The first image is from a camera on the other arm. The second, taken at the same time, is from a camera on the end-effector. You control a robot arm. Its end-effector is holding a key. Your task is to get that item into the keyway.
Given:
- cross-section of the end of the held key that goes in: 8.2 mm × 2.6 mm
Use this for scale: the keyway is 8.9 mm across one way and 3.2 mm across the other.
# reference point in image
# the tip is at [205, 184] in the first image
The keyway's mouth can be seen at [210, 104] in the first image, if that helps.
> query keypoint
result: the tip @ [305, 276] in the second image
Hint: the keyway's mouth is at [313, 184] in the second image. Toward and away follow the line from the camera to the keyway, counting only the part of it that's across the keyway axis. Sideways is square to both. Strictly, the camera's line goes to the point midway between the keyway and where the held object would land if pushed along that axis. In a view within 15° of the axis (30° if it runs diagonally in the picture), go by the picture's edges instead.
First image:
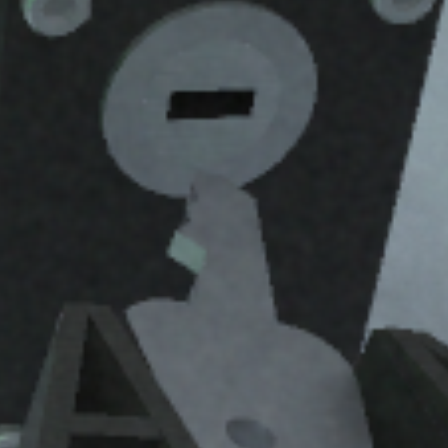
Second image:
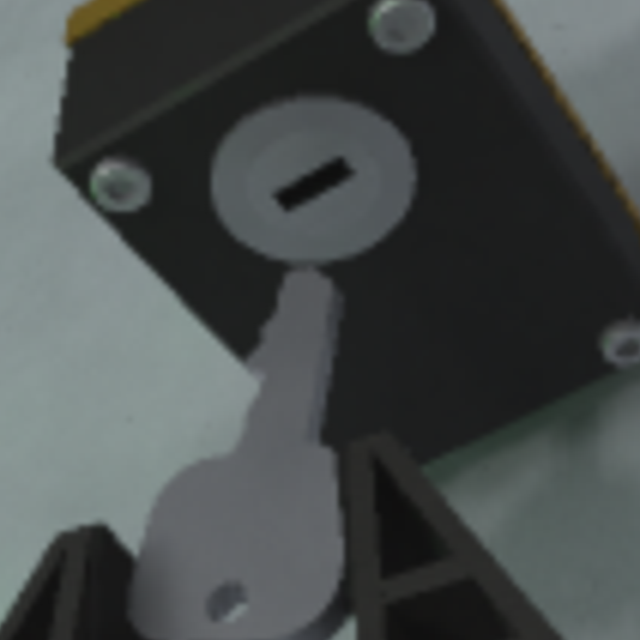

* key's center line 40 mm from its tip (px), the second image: [234, 620]

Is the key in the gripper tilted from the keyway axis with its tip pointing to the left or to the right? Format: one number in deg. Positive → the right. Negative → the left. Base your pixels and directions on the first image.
11

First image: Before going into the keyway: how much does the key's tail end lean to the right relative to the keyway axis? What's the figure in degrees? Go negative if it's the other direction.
-11
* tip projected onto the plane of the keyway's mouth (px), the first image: [173, 128]

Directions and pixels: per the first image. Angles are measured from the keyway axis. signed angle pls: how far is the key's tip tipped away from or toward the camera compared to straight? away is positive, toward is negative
+8°

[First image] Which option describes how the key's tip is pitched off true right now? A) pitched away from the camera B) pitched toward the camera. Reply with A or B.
A
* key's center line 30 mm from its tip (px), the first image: [233, 378]
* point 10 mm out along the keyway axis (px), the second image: [320, 243]
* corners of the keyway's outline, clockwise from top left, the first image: [170, 92], [255, 88], [250, 116], [165, 120]

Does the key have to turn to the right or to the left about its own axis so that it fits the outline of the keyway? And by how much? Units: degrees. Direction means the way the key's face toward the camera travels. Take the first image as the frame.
left, 9°

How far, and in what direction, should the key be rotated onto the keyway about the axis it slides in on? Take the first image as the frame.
9 degrees counterclockwise
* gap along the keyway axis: 10 mm
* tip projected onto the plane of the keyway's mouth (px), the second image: [299, 214]

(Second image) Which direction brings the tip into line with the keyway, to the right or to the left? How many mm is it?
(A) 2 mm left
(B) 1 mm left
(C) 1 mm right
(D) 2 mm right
D

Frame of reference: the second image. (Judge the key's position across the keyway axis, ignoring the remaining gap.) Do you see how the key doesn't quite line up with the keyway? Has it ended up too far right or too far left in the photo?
It's ended up too far left.

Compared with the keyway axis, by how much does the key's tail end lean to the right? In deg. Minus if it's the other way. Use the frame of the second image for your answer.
-12
